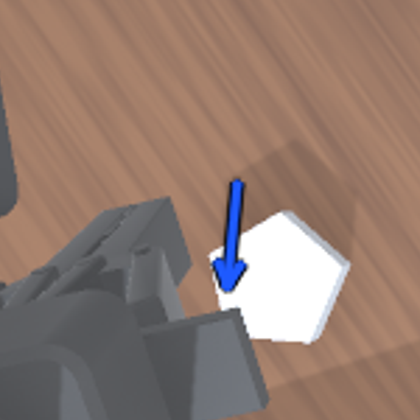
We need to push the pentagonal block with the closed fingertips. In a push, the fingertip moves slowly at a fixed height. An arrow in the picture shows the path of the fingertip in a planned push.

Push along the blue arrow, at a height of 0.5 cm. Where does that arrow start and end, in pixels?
From (237, 184) to (227, 286)

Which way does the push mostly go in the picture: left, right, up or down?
down

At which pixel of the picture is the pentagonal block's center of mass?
(278, 280)

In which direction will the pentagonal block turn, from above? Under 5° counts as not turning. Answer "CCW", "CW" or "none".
CCW
